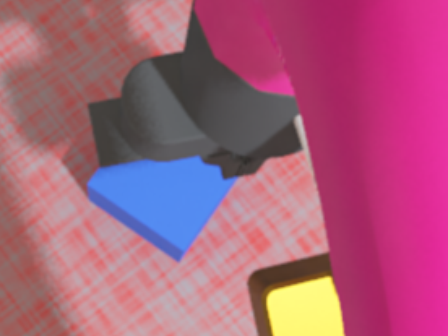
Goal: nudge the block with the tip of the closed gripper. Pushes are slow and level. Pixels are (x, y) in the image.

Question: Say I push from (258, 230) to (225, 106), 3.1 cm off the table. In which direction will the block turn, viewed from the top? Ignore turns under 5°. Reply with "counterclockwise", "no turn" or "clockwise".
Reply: counterclockwise

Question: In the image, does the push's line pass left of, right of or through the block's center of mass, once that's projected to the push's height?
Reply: Right of it

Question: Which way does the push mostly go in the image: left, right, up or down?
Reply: up
